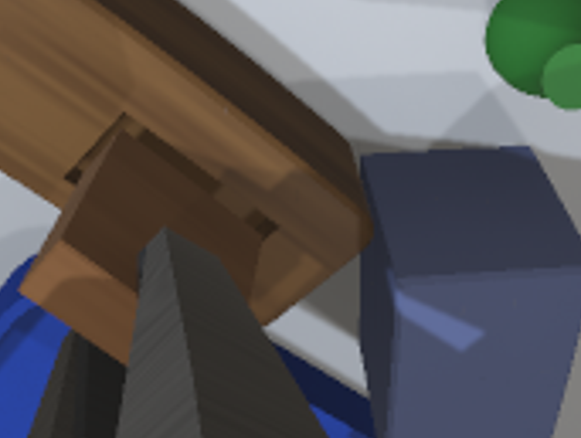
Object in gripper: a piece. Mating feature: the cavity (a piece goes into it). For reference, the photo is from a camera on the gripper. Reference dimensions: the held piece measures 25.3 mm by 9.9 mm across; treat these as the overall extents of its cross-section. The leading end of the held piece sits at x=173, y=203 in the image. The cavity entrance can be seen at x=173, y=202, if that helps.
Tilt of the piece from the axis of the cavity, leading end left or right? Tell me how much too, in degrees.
right, 10°
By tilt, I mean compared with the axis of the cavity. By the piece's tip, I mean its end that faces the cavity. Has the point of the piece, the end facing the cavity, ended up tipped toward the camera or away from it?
Away from it
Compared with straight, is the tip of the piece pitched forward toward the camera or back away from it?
The tip is pitched back away from the camera.
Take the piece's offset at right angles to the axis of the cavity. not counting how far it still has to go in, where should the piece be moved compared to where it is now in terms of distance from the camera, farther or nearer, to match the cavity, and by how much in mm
farther, 1.5 mm
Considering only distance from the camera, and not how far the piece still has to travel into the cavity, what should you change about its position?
Move it farther from the camera
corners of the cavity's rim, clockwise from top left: x=123, y=111, x=280, y=226, x=216, y=282, x=62, y=178
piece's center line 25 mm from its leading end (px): x=133, y=308
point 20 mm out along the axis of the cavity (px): x=171, y=289
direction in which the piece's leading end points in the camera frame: [0.21, -0.66, 0.72]
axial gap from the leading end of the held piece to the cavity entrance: 2.6 mm
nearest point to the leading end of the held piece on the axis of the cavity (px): x=173, y=212
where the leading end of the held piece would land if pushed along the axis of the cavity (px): x=173, y=193
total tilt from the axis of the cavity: 11°
